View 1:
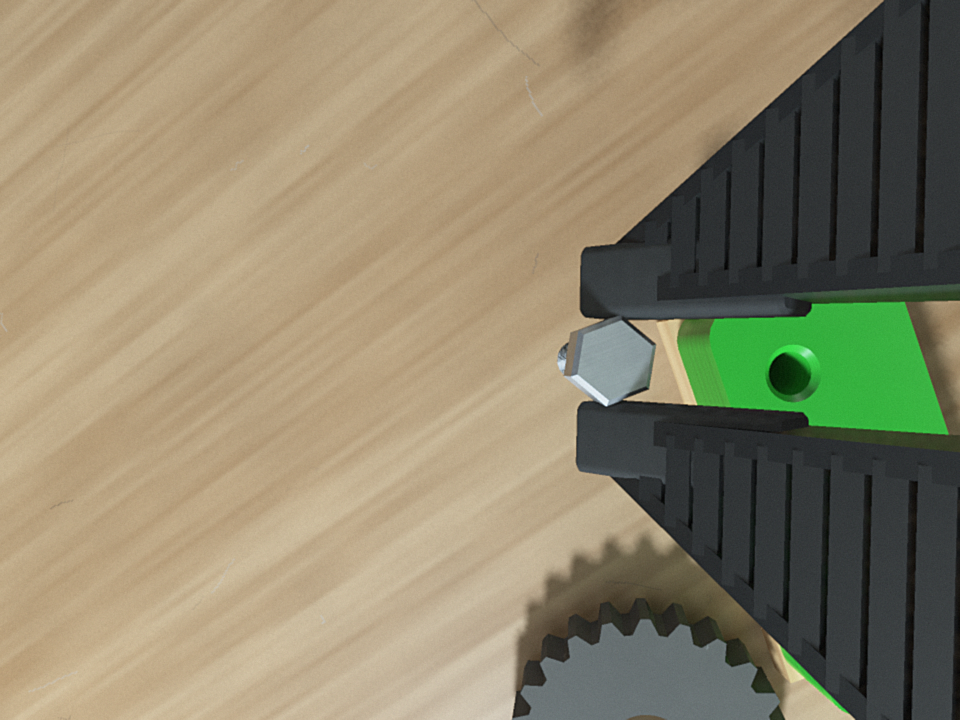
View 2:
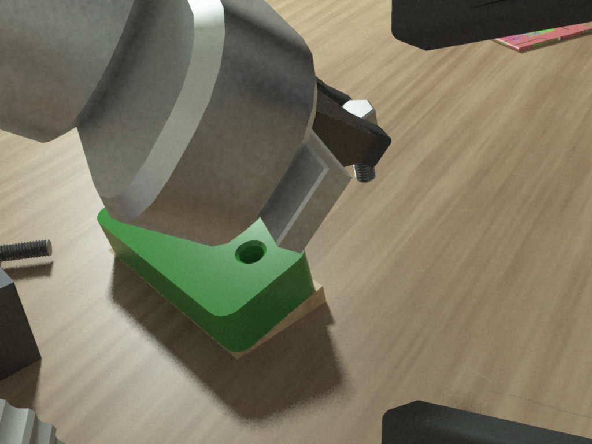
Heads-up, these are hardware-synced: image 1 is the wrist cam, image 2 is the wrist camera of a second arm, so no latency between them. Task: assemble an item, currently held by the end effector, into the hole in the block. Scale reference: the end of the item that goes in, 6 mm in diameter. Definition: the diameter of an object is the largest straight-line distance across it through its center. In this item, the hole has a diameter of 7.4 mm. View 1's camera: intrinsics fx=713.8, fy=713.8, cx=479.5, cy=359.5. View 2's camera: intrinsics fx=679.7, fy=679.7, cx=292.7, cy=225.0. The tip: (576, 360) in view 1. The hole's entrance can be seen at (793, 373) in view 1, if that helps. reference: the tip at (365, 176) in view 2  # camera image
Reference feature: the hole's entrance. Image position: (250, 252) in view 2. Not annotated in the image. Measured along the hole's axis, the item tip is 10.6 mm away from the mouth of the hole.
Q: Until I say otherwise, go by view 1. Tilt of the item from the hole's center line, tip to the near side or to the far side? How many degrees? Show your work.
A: If it were straight, the item would be seen about 11° from end-on
It's seen about 11° from end-on
Its rear end leans 11 - 11 = 0°
Answer: 0°
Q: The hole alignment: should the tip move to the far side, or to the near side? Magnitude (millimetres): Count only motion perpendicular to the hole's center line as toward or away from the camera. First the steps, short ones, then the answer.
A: View 1: tip at (576, 360), hole at (793, 373)
View 2: tip at (365, 176), hole at (250, 252)
Let g be the gap along the axis, d the offset away from view 1's camera, and s the offset downward in view 1
s ≈ -0.6 mm
In view 1 it looks -29.6 mm out along the axis: 0.46 g + 0.89 d = -29.6
In view 2 it looks 9.8 mm out along the axis: 0.73 g - 0.07 d + 0.68 s = 9.8
Solving: g = 10.3 mm, d = -38.6 mm
Answer: Far side, 38.6 mm
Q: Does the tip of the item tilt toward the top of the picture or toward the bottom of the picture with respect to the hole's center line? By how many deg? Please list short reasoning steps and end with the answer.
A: Tip at (576, 360)
20 mm back along its center line: (607, 360)
If it were straight, that would be at (608, 360)
The difference has a component of 0.6 px toward the top of the picture
At about 8.27 px/mm, that's 0.6 / 8.27 = 0.1 mm
Its rear end leans asin(0.1 / 20) = 0° that way
Answer: 0°
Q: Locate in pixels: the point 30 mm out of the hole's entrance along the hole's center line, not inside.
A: (912, 379)
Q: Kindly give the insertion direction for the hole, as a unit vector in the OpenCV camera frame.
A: [-0.06, -0.01, 1.00]
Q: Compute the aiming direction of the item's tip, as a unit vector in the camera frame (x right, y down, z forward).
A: [-0.05, 0.00, 1.00]
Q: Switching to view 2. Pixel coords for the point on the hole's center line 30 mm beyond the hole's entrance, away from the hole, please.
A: (223, 173)
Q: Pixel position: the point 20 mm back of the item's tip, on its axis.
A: (357, 120)
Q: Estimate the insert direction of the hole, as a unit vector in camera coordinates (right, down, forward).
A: [0.19, 0.72, 0.67]
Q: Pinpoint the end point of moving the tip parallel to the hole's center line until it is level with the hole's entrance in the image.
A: (370, 203)
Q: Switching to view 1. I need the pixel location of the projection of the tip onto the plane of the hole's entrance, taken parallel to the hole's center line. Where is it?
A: (563, 359)
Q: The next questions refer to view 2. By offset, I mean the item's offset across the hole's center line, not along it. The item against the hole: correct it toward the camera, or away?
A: toward the camera
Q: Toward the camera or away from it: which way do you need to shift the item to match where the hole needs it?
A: Toward
